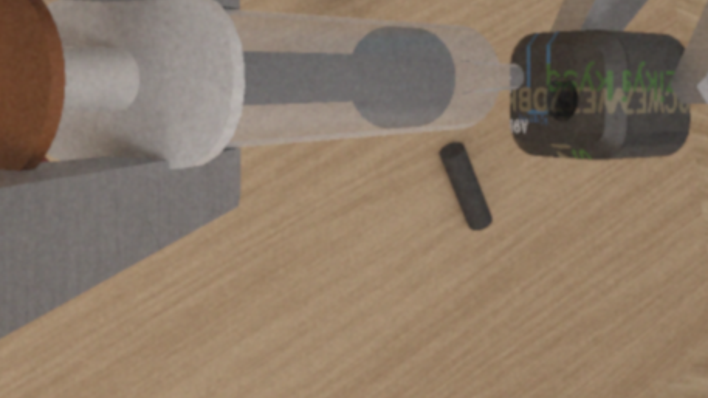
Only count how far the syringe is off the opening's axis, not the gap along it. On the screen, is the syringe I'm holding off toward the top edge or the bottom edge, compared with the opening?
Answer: top
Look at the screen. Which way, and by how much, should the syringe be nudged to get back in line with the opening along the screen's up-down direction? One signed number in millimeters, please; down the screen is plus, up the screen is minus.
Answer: +4 mm
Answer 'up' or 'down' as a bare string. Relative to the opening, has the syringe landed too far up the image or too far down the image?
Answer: up
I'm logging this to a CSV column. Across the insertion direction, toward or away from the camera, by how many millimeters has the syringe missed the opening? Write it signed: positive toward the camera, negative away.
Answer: -2
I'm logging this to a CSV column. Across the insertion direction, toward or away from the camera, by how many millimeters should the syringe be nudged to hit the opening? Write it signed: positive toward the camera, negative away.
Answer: 2
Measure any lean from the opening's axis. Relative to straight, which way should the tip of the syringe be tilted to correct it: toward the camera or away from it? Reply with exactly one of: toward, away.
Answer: toward
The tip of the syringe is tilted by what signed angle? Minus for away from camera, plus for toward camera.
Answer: -16°
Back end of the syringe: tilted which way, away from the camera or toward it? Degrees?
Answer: Toward the camera, 16°
